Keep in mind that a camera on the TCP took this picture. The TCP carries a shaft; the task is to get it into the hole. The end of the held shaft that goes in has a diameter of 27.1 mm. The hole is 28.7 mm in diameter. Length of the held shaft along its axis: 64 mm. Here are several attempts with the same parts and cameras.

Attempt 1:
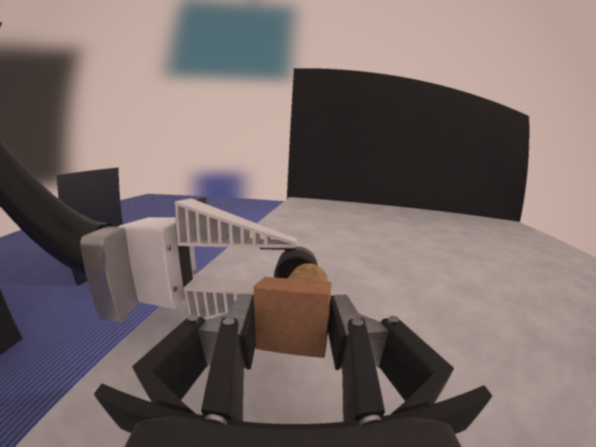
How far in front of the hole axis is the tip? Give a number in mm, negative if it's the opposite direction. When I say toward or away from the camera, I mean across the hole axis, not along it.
-2.4

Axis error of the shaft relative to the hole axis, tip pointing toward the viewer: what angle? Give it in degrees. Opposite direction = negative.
-7

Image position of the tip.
[309, 282]

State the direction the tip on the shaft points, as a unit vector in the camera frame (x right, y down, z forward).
[0.18, -0.05, 0.98]

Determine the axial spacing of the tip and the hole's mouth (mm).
2.8 mm

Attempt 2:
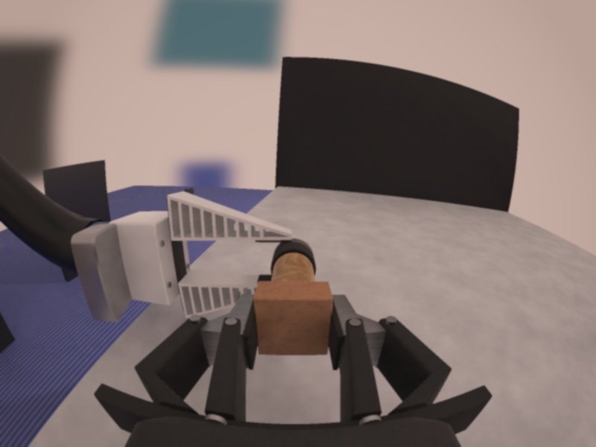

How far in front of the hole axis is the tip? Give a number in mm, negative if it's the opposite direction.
0.1

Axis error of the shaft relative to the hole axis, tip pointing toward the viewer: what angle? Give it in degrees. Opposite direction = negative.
0

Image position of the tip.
[293, 271]

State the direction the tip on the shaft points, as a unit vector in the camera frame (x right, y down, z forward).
[-0.02, -0.22, 0.98]

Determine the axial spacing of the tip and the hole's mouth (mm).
2.7 mm

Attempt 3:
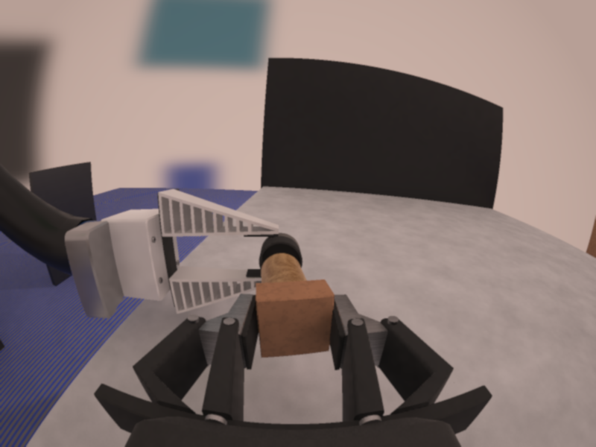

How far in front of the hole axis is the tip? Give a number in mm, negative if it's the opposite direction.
-2.6

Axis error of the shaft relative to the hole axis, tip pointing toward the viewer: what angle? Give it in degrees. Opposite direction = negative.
0

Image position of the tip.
[281, 271]

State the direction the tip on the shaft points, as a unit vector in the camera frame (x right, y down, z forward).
[-0.17, -0.21, 0.96]

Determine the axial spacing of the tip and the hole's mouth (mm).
10.9 mm

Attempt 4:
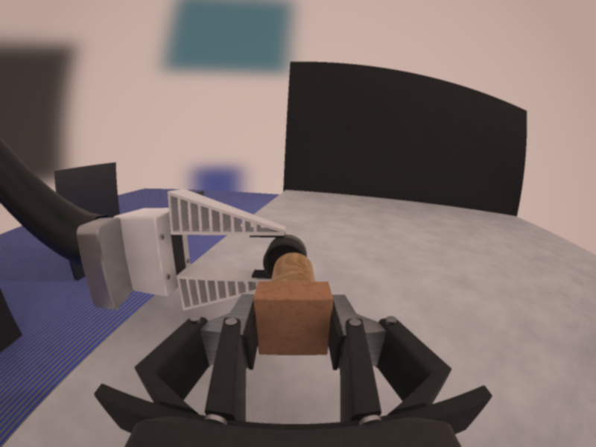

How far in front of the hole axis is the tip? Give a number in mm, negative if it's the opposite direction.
-0.9

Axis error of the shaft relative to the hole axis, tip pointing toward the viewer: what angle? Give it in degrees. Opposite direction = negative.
1

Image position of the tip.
[293, 271]

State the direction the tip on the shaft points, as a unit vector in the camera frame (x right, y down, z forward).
[-0.02, -0.22, 0.98]

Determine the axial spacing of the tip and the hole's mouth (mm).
8.0 mm

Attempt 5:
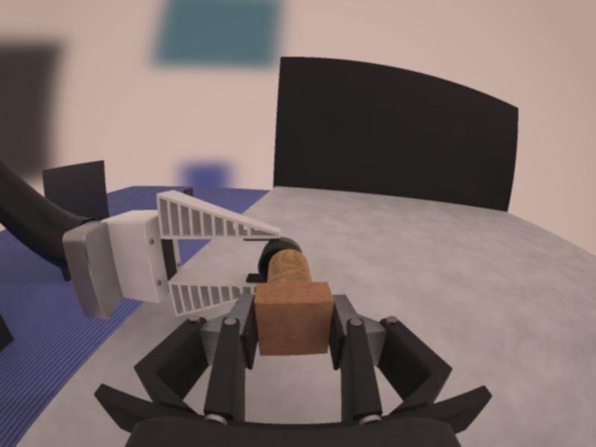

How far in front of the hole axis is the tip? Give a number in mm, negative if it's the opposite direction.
1.9

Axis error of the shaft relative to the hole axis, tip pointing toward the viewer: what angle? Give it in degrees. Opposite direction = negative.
3

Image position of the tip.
[288, 267]

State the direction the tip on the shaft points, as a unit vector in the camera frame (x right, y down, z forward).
[-0.07, -0.28, 0.96]

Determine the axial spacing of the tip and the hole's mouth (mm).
1.3 mm

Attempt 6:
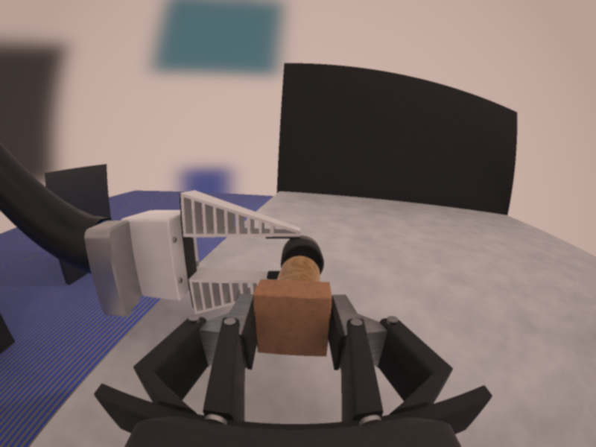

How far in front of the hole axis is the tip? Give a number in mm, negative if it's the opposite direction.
-3.0

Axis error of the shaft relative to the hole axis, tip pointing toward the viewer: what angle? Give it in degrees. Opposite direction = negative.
-2

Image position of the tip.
[300, 274]

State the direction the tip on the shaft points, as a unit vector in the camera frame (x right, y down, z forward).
[0.06, -0.17, 0.98]

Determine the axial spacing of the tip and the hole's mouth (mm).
11.1 mm

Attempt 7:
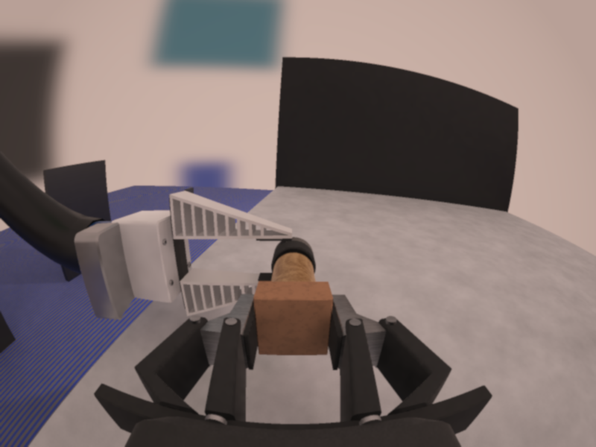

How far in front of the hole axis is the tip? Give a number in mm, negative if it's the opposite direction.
0.0

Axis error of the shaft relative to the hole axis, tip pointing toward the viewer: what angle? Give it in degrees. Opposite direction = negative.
0

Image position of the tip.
[293, 271]

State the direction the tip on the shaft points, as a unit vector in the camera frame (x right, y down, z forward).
[-0.02, -0.22, 0.98]

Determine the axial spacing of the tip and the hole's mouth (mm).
6.1 mm
